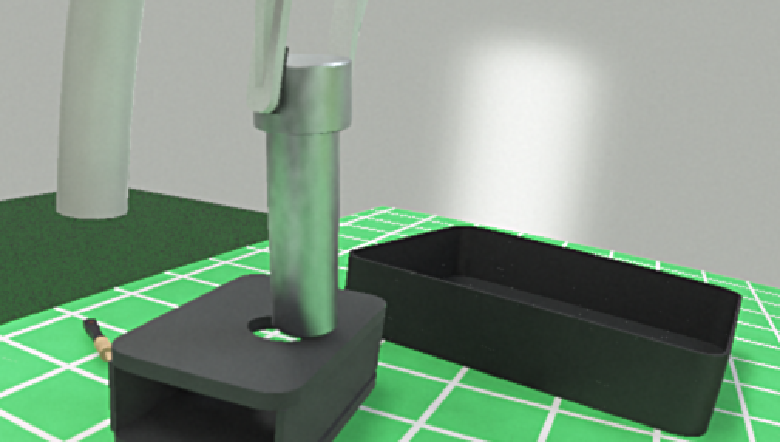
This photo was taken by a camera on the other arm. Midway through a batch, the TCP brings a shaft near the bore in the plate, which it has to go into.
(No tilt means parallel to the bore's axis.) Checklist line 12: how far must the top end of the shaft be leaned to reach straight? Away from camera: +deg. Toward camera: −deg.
9°
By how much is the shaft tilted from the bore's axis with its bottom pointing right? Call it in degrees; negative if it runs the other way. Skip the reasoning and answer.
6
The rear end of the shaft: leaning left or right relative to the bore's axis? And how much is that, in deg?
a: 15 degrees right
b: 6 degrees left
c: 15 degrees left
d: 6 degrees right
b
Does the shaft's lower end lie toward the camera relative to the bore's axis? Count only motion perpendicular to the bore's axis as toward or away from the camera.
Yes
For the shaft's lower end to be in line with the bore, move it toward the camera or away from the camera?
Away
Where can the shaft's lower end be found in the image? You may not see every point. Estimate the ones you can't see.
(305, 324)
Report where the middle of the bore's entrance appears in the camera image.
(281, 327)
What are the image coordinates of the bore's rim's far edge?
(282, 316)
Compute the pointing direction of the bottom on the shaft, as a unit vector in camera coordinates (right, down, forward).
[0.00, 0.90, 0.43]
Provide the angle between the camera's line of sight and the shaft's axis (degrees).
61 degrees
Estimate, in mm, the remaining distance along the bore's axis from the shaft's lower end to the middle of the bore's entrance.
3.9 mm
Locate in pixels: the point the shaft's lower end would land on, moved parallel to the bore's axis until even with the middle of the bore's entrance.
(304, 334)
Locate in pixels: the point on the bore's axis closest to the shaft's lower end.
(281, 318)
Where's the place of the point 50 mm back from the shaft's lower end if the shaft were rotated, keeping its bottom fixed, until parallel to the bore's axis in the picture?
(316, 201)
